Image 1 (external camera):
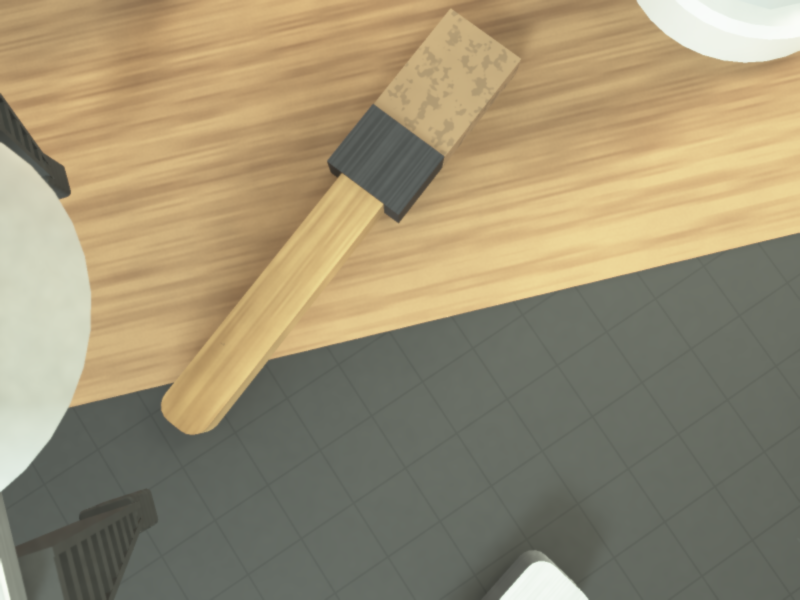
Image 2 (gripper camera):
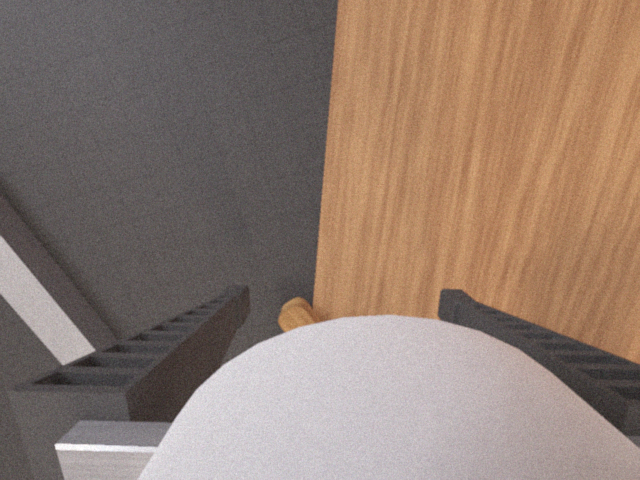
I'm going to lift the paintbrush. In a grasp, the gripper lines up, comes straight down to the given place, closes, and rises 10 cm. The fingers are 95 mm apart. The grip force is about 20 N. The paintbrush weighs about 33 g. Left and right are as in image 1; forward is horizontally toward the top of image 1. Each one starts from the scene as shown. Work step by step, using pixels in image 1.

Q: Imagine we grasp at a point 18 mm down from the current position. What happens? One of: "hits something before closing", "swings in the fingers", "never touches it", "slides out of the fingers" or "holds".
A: Open fingertips: (75, 217) and (147, 485)
Their height above the table: 10 mm
Way in: clear.
Between the pads: nothing. They close 5 mm to the side of it.
Answer: never touches it

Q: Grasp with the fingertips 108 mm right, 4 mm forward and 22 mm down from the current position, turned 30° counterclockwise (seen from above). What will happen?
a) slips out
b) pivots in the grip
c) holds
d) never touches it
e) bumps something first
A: Open fingertips: (327, 247) and (534, 431)
Their height above the table: 5 mm
Way in: a finger hits the paintbrush at (338, 227).
Answer: e

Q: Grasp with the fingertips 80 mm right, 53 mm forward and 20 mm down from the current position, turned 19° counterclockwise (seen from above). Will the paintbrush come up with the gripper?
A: Open fingertips: (271, 93) and (432, 305)
Their height above the table: 7 mm
Way in: clear.
The fingers overlap it by 6 mm from their tips.
Width at the pads: 28 mm
Once gripped, the pads press on it about 15° from head-on.
Weight: about 33 g
Center of mass: (355, 203), 3 mm horizontally from the middle of where it's gripped
The pads can hold that.
Answer: Yes
